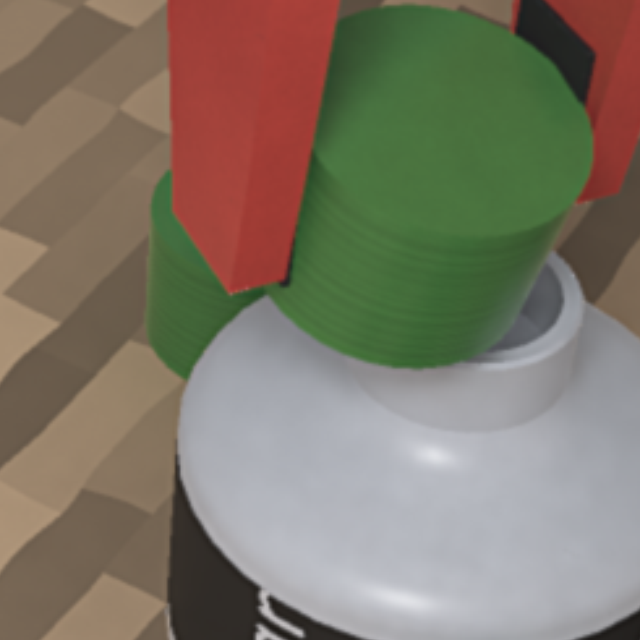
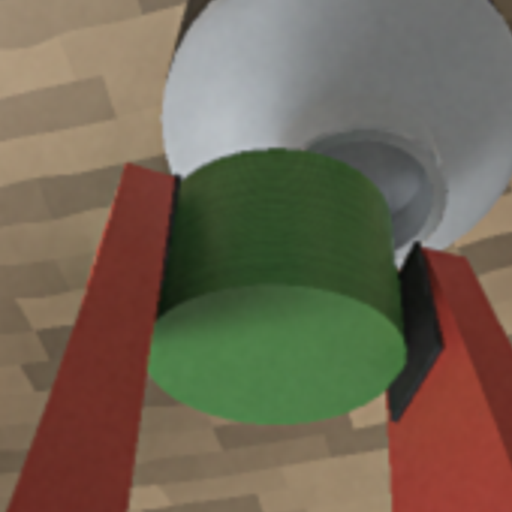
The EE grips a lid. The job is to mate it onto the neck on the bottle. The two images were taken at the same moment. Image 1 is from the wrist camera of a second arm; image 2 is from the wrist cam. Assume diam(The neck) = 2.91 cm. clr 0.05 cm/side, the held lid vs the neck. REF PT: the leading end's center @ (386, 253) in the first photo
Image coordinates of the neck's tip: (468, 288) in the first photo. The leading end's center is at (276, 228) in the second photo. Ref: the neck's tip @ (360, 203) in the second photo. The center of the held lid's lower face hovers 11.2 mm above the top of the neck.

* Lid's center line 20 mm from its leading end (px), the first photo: (433, 143)
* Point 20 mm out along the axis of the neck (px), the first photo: (490, 161)
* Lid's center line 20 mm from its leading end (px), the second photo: (274, 336)
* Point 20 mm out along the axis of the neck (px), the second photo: (371, 277)
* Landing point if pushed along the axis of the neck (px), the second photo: (276, 189)
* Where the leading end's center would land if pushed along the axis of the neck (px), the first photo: (376, 323)
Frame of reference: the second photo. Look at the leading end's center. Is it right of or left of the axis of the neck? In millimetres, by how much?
Left, 13.4 mm
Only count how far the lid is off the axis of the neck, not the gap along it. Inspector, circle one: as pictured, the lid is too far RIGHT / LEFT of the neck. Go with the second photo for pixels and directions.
Left
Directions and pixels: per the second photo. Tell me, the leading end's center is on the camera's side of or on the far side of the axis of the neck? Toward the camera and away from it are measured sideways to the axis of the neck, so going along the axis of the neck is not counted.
Camera's side
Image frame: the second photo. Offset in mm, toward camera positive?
4.1 mm
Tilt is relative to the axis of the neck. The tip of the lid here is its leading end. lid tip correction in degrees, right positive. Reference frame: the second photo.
-2
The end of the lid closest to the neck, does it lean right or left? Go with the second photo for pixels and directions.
It leans right.
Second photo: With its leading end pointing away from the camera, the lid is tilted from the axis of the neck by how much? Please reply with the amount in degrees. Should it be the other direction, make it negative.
-13
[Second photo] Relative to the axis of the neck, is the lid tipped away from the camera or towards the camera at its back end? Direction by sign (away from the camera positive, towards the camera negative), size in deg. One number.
13
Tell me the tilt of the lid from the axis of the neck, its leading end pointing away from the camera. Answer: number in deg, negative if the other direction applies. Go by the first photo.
9
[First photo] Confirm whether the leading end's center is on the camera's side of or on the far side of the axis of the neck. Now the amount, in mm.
Camera's side, 9.3 mm
